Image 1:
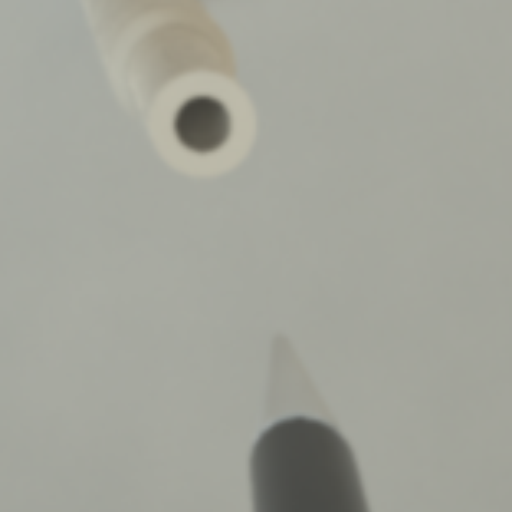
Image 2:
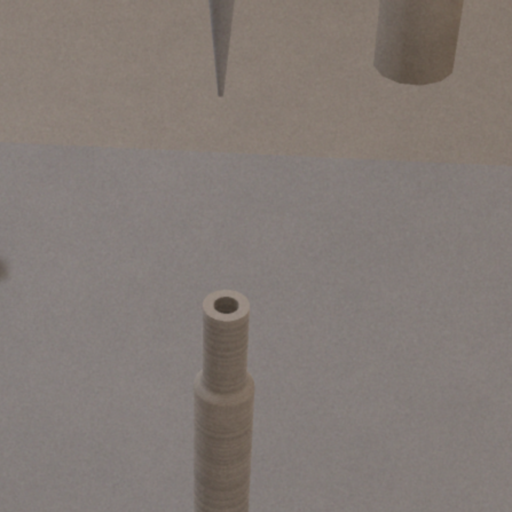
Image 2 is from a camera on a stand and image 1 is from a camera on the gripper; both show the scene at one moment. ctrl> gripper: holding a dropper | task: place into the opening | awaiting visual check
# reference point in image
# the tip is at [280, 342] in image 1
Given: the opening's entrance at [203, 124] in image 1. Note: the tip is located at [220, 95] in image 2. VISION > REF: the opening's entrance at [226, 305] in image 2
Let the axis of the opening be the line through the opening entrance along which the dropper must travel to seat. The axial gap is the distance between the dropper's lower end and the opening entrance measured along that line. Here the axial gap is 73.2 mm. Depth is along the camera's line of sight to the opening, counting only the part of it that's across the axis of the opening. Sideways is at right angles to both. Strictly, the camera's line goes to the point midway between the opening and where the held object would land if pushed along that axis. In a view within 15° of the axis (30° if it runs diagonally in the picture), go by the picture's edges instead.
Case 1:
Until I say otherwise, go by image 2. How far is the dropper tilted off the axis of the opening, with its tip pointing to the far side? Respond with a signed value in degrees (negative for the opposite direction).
-8.6
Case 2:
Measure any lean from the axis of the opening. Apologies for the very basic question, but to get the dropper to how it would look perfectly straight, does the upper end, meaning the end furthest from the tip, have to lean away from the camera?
No
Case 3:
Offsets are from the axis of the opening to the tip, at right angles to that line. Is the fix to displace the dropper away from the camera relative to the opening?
No
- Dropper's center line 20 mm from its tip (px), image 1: [294, 419]
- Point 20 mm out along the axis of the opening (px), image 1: [225, 165]
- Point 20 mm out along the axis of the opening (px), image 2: [227, 254]
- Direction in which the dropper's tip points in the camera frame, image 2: [0.03, 0.85, 0.53]
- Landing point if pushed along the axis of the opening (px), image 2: [216, 301]
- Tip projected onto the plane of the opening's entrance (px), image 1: [180, 134]
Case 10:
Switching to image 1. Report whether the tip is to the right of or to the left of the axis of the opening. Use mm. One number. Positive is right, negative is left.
-3.3
